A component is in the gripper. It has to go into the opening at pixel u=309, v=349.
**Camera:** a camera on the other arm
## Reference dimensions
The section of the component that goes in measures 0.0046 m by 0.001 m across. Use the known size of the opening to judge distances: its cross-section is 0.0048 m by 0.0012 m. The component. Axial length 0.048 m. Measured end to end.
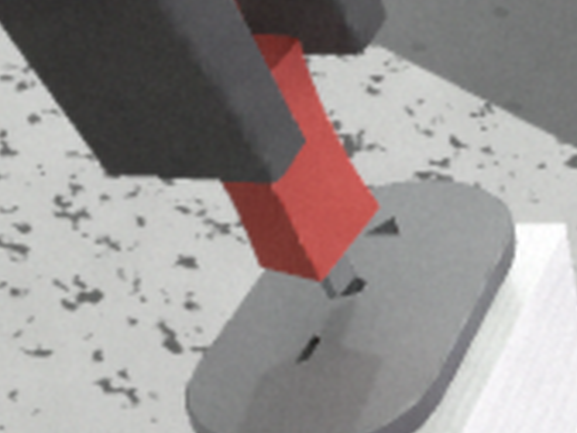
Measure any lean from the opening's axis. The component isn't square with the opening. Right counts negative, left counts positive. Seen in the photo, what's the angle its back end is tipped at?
10°
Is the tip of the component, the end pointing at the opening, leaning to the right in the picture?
Yes
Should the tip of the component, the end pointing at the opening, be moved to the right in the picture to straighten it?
No
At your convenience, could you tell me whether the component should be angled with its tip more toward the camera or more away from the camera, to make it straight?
Toward
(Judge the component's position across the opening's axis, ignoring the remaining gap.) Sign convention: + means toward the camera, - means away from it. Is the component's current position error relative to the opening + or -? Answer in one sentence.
The error is -.
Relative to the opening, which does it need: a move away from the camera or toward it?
toward
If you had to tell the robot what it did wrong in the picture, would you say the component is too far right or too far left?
I'd say it's too far right.
